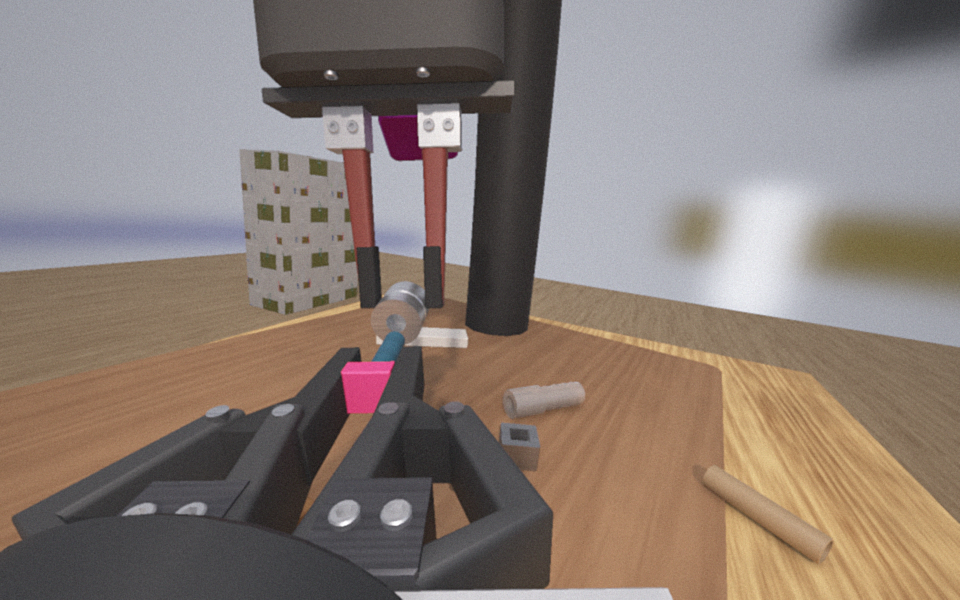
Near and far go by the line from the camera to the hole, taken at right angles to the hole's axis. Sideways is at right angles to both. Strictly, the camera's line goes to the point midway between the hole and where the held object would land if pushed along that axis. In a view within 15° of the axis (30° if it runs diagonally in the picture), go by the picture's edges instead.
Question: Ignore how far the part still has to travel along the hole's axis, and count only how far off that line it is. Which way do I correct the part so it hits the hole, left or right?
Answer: left

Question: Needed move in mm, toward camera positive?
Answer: -3.6 mm

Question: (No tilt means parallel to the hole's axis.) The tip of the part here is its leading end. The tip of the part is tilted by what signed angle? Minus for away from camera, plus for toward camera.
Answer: -5°
